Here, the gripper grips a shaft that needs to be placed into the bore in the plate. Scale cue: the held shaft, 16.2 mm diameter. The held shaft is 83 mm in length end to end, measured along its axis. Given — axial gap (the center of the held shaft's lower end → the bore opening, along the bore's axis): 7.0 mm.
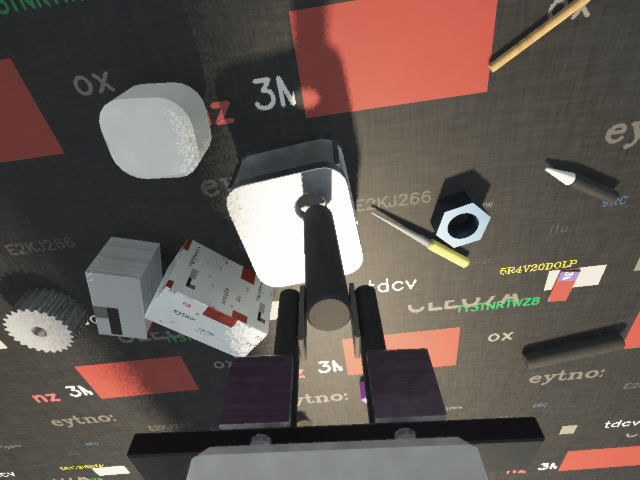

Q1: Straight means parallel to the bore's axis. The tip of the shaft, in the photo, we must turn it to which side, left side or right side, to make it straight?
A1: right
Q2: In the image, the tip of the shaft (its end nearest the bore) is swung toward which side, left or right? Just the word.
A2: left
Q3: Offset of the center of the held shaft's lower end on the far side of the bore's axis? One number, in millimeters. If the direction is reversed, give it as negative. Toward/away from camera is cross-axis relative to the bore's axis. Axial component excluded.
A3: 2
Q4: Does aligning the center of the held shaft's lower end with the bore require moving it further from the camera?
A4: No
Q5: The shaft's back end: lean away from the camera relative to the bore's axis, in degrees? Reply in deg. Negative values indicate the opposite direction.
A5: -8
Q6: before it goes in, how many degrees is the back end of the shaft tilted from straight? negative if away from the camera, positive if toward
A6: +8°
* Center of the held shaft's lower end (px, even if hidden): (318, 217)
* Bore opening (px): (310, 207)
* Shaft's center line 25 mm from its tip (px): (320, 238)
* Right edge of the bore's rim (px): (325, 207)
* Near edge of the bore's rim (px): (310, 194)
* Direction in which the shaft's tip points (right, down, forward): [-0.05, -0.47, 0.88]
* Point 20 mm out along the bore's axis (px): (310, 227)
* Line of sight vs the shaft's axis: 25°
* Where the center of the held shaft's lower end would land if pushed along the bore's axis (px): (317, 210)
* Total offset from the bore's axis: 4 mm
